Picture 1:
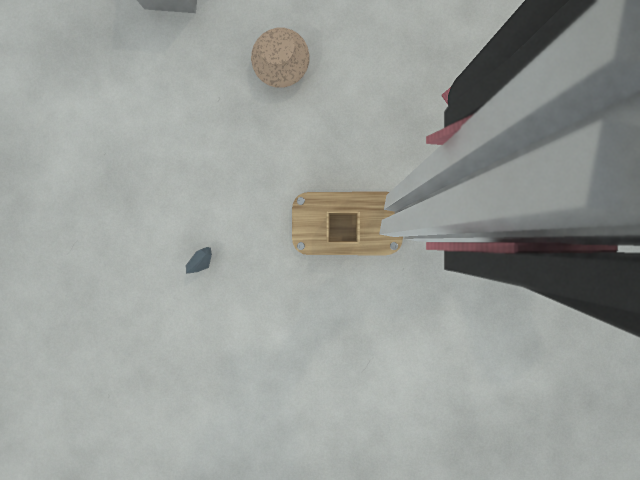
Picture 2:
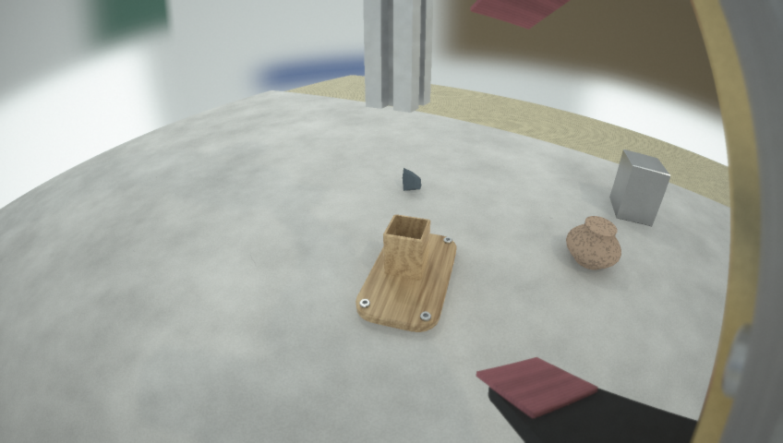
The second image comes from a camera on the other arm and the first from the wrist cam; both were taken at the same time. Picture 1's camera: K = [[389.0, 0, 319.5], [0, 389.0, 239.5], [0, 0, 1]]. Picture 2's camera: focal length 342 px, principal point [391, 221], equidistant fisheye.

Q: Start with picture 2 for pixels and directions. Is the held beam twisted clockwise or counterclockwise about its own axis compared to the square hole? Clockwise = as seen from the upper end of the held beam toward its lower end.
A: clockwise

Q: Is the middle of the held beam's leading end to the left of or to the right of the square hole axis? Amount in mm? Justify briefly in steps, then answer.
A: Lower end at [398, 104], square hole at [407, 226]
Gap along the axis ≈ 60.7 mm
Pushed straight in, it lands at [399, 257]
Its miss has a component of 7.8 px left
Scale that way ≈ 2.37 px/mm
Offset = 7.8 / 2.37 = 3.3 mm
Answer: left, 3.3 mm

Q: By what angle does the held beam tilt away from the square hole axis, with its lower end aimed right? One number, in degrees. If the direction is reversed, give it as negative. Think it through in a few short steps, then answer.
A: Lower end at [398, 104]
30 mm back along its center line: [399, 8]
If it were straight, that would be at [397, 8]
The difference has a component of 1.6 px right
At about 3.47 px/mm, that's 1.6 / 3.47 = 0.5 mm
Its upper end leans asin(0.5 / 30) = 1° that way, so its lower end points left
Answer: -1

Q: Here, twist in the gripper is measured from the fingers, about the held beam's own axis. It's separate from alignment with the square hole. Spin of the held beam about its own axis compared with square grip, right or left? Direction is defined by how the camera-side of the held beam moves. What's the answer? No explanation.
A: left

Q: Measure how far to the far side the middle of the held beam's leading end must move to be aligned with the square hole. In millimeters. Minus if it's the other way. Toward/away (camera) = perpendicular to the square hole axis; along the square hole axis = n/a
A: 21.4

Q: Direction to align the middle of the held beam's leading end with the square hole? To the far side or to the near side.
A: far side
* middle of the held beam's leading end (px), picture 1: [402, 218]
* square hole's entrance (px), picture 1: [343, 227]
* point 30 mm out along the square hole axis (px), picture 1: [344, 226]
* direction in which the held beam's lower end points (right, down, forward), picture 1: [0.05, 0.00, 1.00]
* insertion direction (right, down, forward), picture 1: [0.05, -0.02, 1.00]
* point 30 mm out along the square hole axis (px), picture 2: [408, 165]
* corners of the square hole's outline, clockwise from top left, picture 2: [395, 215], [428, 220], [420, 239], [385, 233]
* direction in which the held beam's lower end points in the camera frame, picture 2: [0.00, 0.83, 0.56]
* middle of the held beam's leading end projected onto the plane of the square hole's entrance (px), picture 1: [383, 222]

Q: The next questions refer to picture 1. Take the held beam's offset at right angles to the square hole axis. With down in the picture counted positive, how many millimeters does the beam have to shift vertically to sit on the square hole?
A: 2.4 mm

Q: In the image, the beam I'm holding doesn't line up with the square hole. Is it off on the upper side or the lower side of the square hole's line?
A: upper
